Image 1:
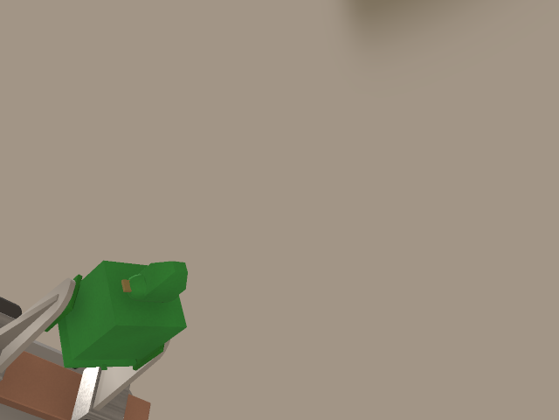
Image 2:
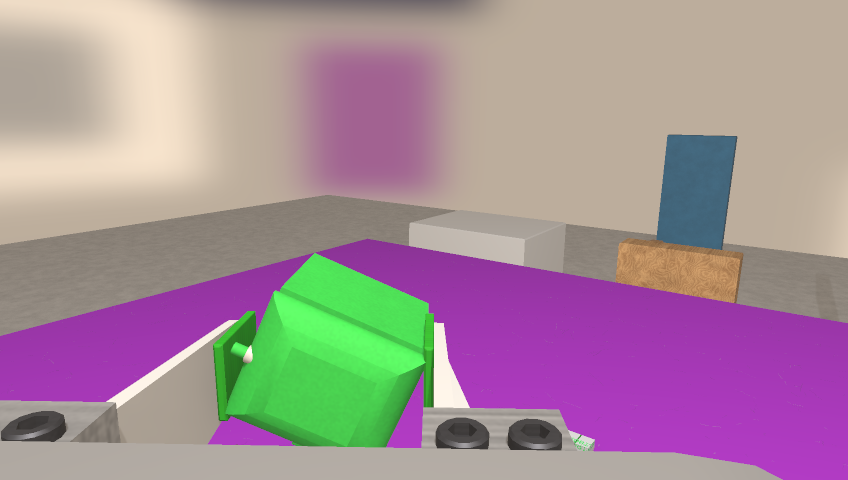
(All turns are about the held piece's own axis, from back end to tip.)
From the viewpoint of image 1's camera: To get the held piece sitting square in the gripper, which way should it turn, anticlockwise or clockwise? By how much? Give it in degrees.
Clockwise, 24.2°
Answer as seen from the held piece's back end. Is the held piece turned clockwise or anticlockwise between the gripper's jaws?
Clockwise
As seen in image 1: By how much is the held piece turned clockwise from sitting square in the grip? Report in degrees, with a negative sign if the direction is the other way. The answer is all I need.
-24.2
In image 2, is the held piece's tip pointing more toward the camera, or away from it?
Away
